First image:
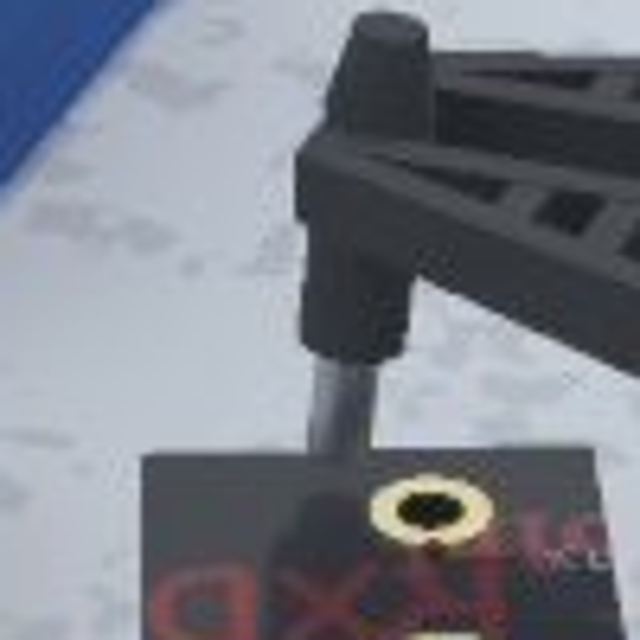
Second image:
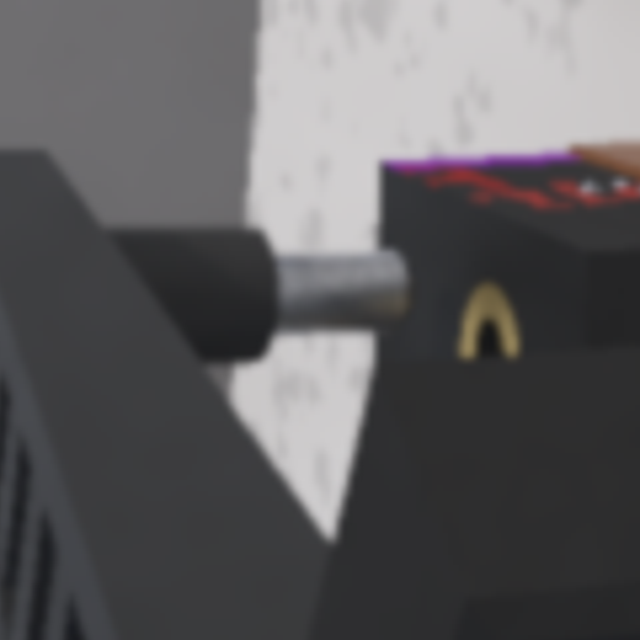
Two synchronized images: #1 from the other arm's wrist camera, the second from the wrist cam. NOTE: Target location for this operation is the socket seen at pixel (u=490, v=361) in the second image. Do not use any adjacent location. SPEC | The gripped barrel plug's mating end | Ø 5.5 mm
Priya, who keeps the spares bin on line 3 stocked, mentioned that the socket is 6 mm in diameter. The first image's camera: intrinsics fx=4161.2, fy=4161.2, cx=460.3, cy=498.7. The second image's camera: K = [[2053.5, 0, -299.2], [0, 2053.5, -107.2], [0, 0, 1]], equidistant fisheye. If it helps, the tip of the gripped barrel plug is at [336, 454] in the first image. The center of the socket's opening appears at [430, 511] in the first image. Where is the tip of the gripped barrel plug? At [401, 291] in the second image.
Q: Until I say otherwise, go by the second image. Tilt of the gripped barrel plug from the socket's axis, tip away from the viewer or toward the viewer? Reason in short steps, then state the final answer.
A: Tip at [401, 291]
10 mm back along its center line: [267, 294]
If it were straight, that would be at [262, 298]
The difference has a component of 4.6 px toward the viewer
At about 3.96 px/mm, that's 4.6 / 3.96 = 1.2 mm
Its back end leans asin(1.2 / 10) = 7° that way, so its tip points away from the viewer
Answer: Away
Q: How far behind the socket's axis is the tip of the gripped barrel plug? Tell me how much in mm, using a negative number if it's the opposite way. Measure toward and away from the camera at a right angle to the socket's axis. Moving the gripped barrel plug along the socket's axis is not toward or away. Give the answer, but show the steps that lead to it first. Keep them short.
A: The second image: tip at [401, 291], socket at [490, 361]
The first image: tip at [336, 454], socket at [430, 511]
Let g be the gap along the axis, d the offset away from the second image's camera, and s the offset downward in the second image
s ≈ -5.1 mm
In the second image it looks 5.9 mm out along the axis: 0.93 g + 0.37 d + 0.01 s = 5.9
In the first image it looks -8.0 mm across the axis (right is positive): -0.95 d + 0.3 s = -8.0
Solving: g = 3.7 mm, d = 6.8 mm
Answer: 6.8
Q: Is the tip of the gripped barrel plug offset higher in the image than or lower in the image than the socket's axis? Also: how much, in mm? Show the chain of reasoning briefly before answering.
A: Tip at [401, 291], socket at [490, 361]
Gap along the axis ≈ 3.7 mm
Pushed straight in, it lands at [451, 288]
Its miss has a component of 75.5 px toward the top of the picture
Scale that way ≈ 14.86 px/mm
Offset = 75.5 / 14.86 = 5.1 mm
Answer: Higher, 5.1 mm
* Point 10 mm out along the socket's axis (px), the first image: [432, 409]
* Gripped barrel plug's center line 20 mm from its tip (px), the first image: [363, 242]
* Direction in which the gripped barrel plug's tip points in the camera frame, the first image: [-0.12, 0.86, 0.49]
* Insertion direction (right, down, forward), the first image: [-0.02, 0.84, 0.55]
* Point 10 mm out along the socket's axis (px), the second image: [347, 371]
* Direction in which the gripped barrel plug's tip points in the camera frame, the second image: [0.99, 0.04, 0.11]
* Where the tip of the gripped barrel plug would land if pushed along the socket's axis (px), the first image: [336, 491]
